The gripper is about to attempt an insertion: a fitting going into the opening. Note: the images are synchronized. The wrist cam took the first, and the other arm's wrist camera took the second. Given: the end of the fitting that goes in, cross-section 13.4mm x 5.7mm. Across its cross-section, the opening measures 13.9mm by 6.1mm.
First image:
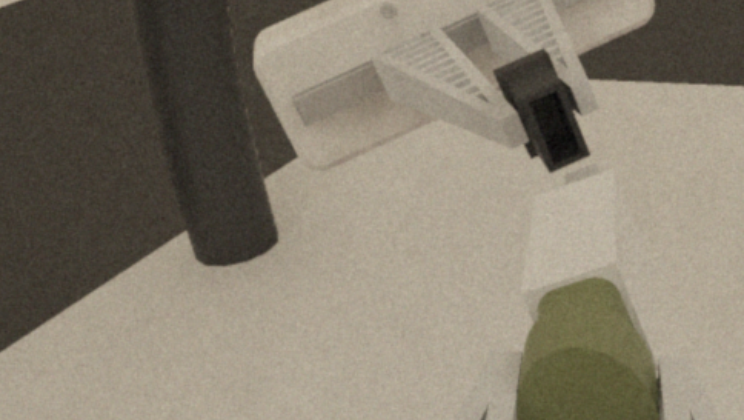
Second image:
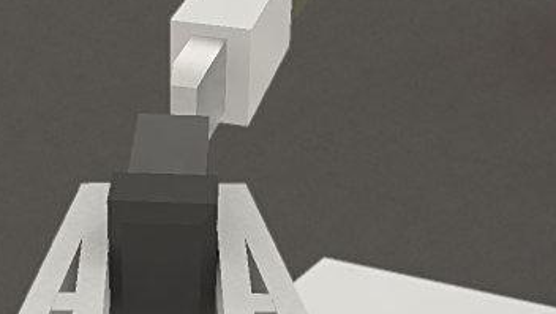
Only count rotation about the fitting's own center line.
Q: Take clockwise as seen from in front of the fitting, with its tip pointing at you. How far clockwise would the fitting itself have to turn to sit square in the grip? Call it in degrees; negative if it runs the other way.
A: -22
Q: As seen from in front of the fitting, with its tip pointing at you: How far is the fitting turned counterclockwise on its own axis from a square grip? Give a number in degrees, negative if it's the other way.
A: -22
